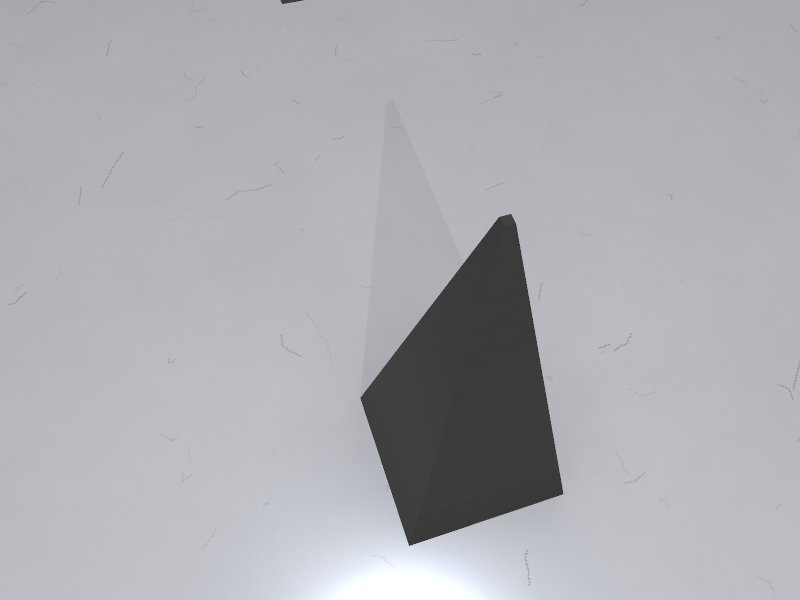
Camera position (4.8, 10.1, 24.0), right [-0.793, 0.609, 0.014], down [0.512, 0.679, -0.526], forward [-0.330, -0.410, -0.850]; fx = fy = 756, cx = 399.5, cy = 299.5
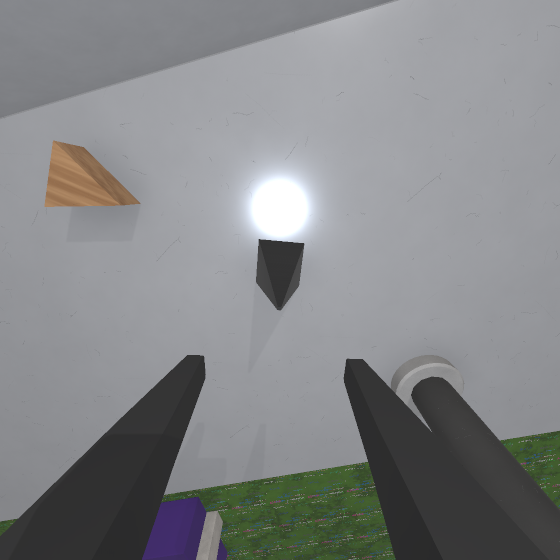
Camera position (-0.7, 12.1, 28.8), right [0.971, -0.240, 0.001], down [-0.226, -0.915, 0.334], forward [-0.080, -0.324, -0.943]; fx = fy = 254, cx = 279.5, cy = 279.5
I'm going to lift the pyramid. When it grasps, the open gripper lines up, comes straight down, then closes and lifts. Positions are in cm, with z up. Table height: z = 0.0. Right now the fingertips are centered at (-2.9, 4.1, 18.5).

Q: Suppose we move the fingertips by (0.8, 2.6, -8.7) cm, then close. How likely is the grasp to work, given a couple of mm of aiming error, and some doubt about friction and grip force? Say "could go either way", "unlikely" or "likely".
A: unlikely
